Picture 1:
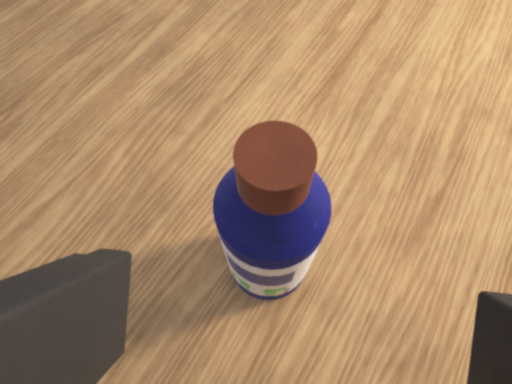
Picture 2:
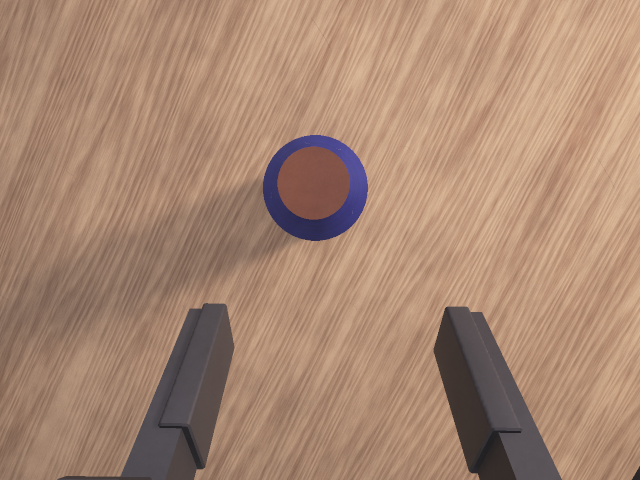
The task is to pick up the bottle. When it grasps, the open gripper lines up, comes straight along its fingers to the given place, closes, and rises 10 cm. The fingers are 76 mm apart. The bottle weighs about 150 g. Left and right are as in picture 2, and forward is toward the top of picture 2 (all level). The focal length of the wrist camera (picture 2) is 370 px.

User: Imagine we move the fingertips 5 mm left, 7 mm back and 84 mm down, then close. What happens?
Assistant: The fingers miss it, and close on air.

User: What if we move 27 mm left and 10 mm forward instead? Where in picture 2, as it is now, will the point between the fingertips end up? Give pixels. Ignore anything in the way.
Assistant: [260, 301]

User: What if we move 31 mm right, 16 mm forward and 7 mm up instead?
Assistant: [426, 287]

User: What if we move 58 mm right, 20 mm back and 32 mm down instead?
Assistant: [459, 348]

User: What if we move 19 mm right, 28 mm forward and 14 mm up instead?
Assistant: [394, 256]

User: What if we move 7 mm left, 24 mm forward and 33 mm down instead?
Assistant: [316, 252]

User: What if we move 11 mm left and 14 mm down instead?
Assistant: [306, 317]

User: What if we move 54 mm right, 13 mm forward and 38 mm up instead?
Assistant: [548, 328]
